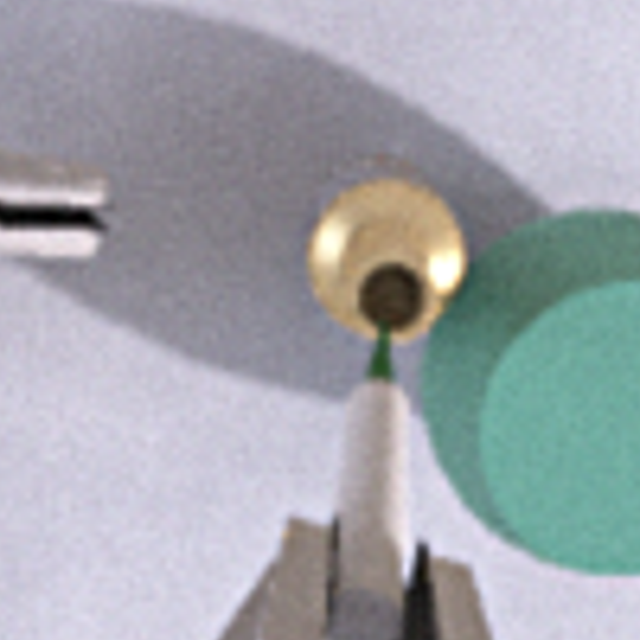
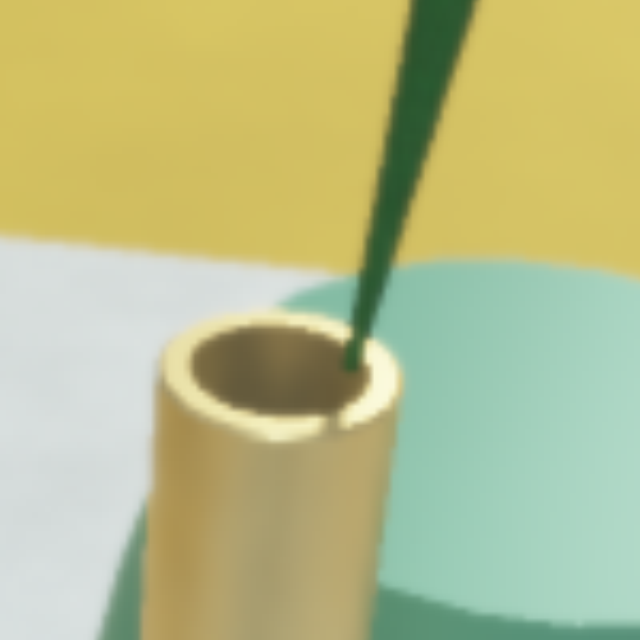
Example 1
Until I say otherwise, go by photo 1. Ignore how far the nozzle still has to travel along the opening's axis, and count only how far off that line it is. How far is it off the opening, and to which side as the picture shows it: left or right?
1 mm to the left

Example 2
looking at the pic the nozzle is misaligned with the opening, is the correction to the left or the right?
to the right

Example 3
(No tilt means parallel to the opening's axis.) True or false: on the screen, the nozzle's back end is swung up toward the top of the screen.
False

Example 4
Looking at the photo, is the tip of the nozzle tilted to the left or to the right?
To the right.

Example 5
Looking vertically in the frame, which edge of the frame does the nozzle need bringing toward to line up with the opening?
The top edge

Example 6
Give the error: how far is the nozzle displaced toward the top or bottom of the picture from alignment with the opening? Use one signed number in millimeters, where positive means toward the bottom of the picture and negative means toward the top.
+4 mm
